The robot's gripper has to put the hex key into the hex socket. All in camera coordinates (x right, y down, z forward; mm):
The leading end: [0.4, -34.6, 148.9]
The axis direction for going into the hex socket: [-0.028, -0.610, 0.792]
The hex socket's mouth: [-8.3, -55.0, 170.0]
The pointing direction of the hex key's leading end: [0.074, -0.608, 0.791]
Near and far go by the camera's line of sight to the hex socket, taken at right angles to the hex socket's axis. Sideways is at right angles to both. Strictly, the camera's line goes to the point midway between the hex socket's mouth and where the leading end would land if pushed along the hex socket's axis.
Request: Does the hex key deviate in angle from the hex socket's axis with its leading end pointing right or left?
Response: right
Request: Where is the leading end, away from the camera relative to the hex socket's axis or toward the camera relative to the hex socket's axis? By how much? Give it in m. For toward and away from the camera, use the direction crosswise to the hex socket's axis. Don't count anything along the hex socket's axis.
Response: away, 0.003 m
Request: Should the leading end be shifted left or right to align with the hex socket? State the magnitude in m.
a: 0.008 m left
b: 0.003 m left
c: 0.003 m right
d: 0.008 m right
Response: a
